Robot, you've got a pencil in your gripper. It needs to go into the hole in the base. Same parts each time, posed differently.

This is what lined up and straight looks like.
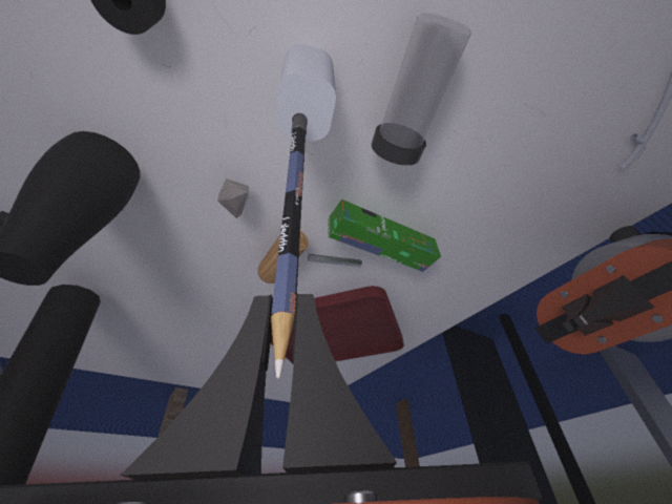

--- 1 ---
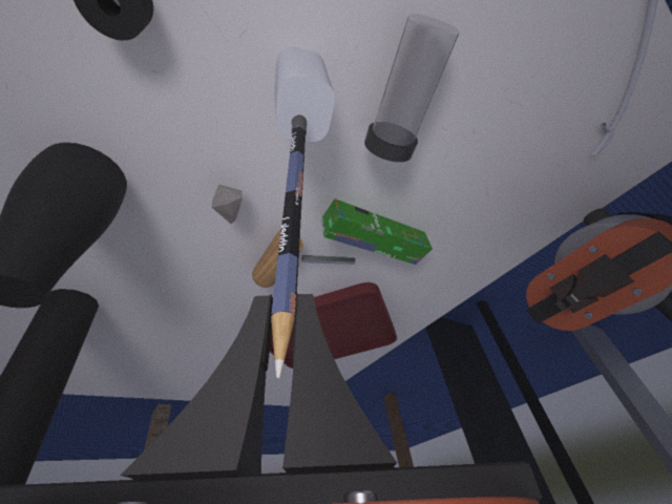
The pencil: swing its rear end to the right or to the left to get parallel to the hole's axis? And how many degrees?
6 deg right
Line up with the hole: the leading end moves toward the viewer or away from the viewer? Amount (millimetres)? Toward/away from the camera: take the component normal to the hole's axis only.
1.2 mm away
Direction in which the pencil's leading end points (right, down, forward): [-0.04, -0.74, 0.67]

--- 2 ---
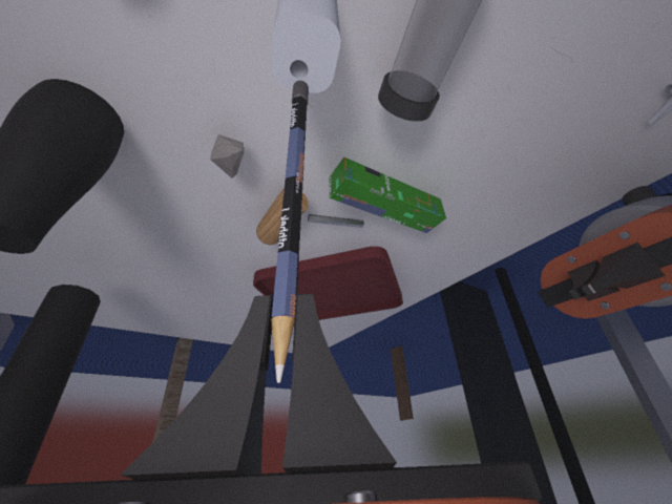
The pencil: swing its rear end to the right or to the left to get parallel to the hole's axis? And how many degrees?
1 deg right
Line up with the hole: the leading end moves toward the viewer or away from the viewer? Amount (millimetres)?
7.9 mm toward
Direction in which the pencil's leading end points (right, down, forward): [-0.02, -0.84, 0.54]
